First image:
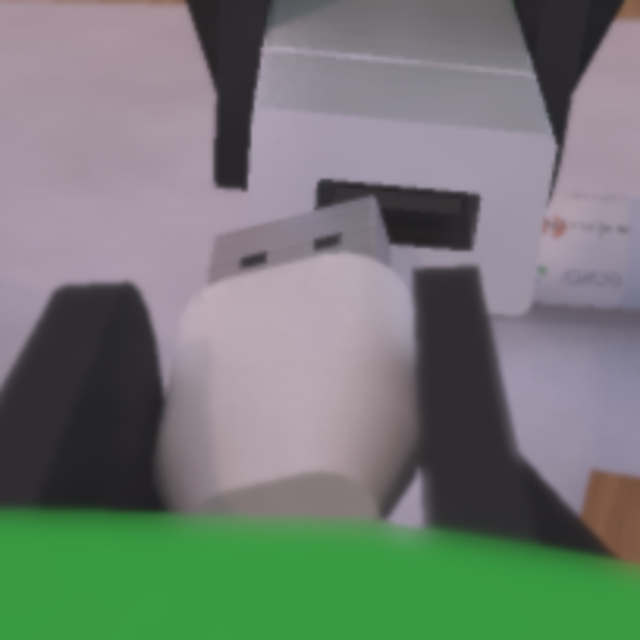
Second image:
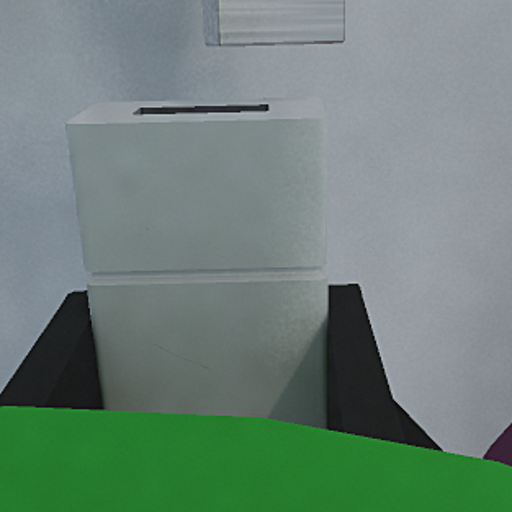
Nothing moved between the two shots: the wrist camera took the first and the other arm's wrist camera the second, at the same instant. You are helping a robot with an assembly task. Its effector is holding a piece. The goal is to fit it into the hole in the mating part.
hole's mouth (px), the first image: (396,215)
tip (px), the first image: (302,241)
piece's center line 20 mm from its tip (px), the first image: (292,388)
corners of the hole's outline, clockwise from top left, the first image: (316,178), (481,193), (473,252), (311,237)
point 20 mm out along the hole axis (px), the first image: (403,340)
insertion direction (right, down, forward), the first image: [-0.04, -0.52, 0.85]
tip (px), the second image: (274,44)
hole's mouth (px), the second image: (202,109)
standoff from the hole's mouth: 5.4 mm
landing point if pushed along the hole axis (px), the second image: (276,107)
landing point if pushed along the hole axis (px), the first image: (304,211)
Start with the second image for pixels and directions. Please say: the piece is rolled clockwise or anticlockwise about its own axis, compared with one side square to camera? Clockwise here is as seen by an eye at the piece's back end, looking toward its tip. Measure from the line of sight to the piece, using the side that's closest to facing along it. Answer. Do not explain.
anticlockwise
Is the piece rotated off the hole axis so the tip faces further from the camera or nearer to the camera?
nearer
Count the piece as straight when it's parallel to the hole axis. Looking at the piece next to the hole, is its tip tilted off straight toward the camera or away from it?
Its tip is tilted off toward the camera.
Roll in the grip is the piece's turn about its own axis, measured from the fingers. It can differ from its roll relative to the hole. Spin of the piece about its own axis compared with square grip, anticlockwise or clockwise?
anticlockwise
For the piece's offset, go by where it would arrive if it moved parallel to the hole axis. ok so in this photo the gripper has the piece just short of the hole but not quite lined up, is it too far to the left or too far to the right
too far to the right
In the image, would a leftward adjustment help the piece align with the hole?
Yes
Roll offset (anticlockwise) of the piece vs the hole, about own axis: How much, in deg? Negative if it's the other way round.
+21
